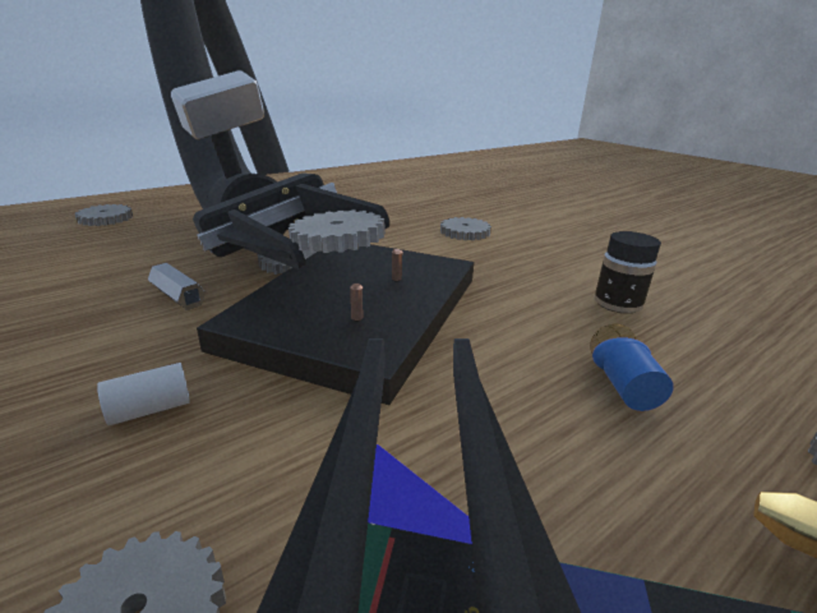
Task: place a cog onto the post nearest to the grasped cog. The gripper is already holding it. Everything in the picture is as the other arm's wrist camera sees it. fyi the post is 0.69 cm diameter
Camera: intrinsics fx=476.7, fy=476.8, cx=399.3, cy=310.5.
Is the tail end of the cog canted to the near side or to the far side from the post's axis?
far side

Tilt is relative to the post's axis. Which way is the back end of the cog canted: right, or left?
It's canted left.

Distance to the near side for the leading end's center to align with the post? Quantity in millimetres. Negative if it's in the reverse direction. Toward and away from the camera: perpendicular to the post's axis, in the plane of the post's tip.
-0.7
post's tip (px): [356, 285]
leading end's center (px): [338, 237]
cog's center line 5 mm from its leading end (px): [337, 228]
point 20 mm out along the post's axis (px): [355, 251]
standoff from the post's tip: 28.7 mm
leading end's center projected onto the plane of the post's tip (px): [340, 286]
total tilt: 5 deg
